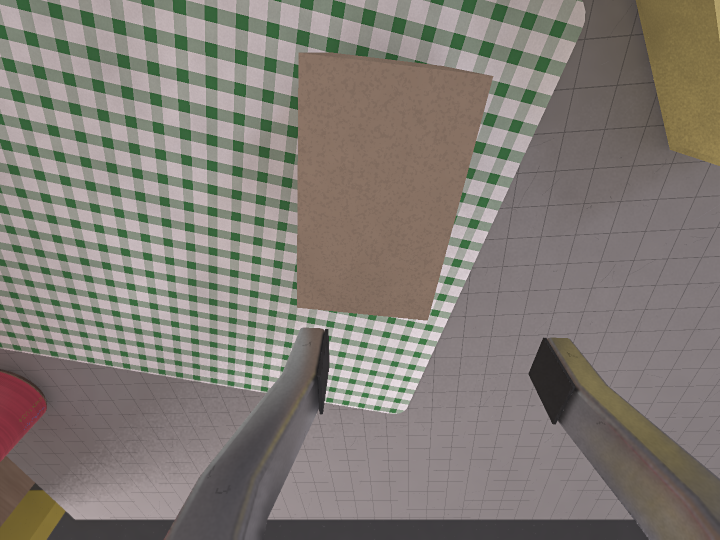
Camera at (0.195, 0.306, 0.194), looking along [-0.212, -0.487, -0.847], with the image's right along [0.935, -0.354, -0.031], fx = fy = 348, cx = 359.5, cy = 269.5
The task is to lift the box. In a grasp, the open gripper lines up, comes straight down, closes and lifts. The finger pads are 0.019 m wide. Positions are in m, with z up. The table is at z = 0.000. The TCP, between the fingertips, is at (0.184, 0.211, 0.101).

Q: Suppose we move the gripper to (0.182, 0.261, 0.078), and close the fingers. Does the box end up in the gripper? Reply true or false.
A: true

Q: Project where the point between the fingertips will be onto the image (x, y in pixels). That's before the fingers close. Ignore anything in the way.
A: (382, 207)

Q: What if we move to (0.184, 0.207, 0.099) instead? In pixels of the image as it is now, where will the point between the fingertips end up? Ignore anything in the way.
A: (433, 356)

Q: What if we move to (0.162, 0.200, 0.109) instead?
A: (384, 400)
